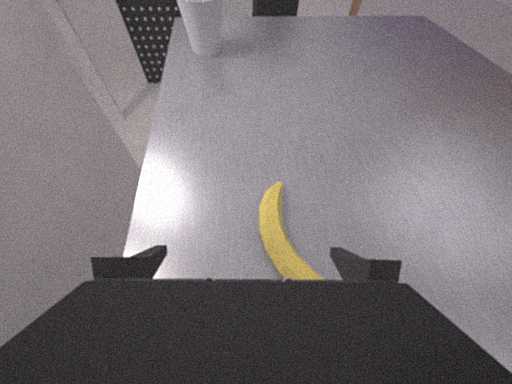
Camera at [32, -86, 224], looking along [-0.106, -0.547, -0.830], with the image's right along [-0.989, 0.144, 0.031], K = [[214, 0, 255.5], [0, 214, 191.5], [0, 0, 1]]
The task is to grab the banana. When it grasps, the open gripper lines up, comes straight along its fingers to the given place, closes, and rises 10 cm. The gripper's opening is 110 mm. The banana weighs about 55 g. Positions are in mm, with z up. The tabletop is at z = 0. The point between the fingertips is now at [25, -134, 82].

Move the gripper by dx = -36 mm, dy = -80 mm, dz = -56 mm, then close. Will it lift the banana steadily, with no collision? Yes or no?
No

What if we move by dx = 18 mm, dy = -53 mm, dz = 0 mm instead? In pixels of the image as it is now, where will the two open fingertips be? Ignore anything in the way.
[149, 187] and [287, 189]

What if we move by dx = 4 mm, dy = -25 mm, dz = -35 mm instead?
[177, 235] and [303, 236]
